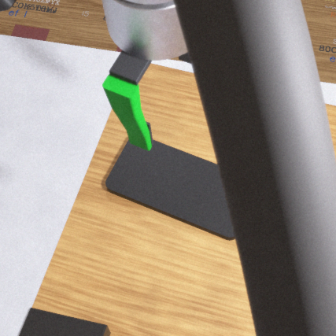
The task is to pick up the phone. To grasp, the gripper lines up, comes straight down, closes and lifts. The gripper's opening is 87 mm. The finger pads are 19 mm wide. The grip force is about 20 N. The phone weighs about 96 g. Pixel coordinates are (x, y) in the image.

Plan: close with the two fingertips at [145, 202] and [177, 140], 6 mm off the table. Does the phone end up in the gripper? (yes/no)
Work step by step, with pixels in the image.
Way in: a finger hits the phone at [138, 199].
Answer: no
